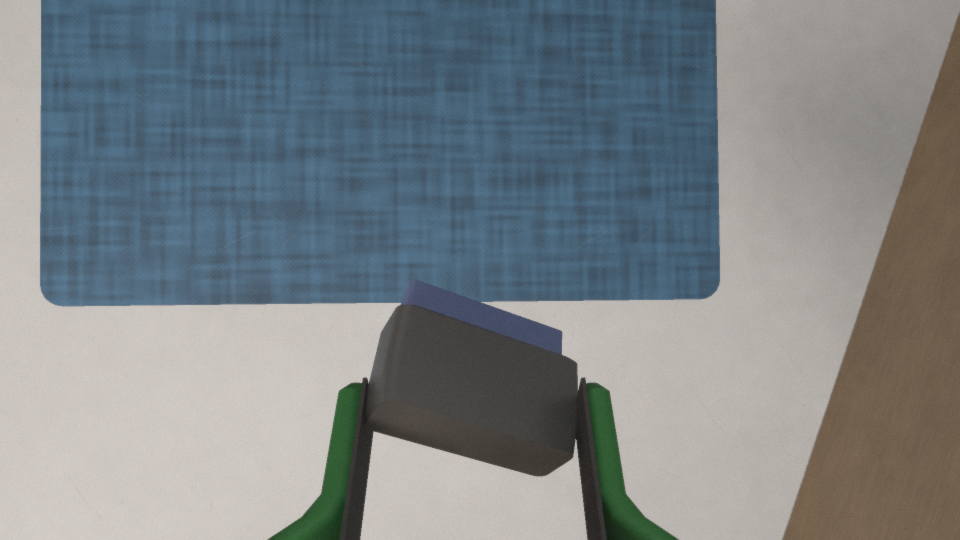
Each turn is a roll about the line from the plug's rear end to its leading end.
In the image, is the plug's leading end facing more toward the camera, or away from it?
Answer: Away
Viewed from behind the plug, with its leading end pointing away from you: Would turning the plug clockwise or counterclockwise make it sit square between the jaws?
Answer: Counterclockwise
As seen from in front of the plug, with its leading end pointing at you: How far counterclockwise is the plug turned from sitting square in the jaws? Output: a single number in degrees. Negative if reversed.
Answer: 24
